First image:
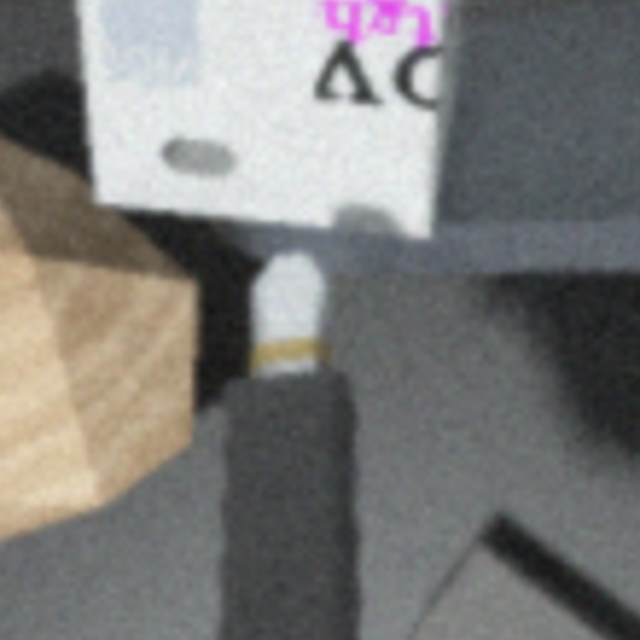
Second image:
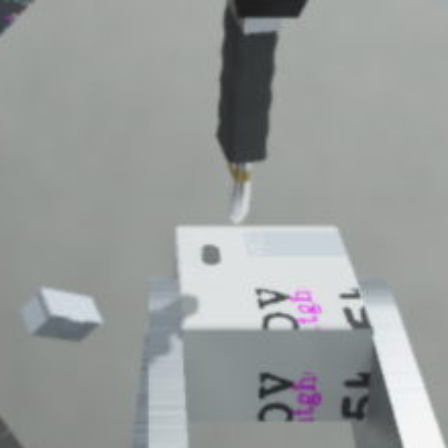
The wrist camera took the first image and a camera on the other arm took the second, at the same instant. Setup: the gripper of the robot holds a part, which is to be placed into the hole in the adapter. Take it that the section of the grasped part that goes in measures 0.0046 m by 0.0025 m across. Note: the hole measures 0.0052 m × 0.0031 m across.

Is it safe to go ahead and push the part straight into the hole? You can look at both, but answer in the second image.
No. Tilt the part's tail end 9.1° farther from the camera, pivoting on its tip. Roll it 10.1° clockwise, as seen from its tail end. Shift the part 3.4 mm left and 7.7 mm farther from the camera. Then guide it straight in.
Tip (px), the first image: (291, 262)
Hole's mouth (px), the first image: (199, 157)
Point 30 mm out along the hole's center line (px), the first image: (99, 491)
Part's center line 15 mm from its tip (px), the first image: (291, 439)
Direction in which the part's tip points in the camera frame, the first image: [0.00, -0.75, 0.66]
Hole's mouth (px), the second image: (210, 254)
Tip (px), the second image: (235, 217)
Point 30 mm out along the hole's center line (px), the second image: (216, 73)
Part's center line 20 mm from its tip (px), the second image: (244, 98)
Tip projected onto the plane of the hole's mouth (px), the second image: (232, 290)
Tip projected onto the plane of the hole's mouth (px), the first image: (320, 140)
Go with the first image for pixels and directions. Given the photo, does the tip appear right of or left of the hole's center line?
Right
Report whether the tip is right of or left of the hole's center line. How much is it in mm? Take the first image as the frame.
7.4 mm right
